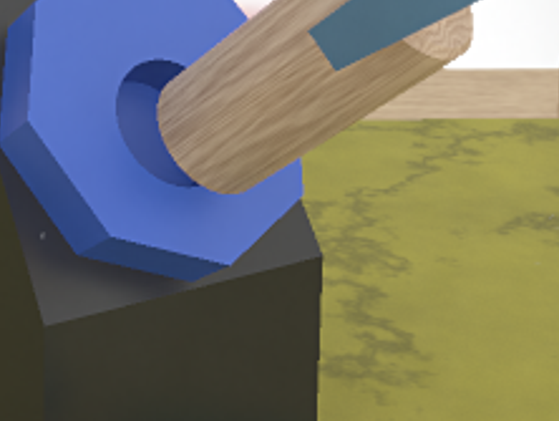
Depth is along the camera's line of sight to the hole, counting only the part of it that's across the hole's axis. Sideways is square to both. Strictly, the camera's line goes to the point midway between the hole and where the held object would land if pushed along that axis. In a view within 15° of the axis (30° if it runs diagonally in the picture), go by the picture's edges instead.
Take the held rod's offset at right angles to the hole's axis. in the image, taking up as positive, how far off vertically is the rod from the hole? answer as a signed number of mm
-6.6 mm
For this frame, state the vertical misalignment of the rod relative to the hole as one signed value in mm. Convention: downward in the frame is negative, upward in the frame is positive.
-6.6 mm
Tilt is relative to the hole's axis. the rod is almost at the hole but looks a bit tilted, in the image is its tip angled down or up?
its tip is angled down.
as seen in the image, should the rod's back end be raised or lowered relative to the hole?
it should be lowered.
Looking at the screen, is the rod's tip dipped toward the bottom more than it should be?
Yes
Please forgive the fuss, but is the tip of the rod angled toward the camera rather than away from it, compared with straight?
Yes
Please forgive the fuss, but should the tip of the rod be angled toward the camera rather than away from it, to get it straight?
No
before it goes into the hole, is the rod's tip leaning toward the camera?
yes
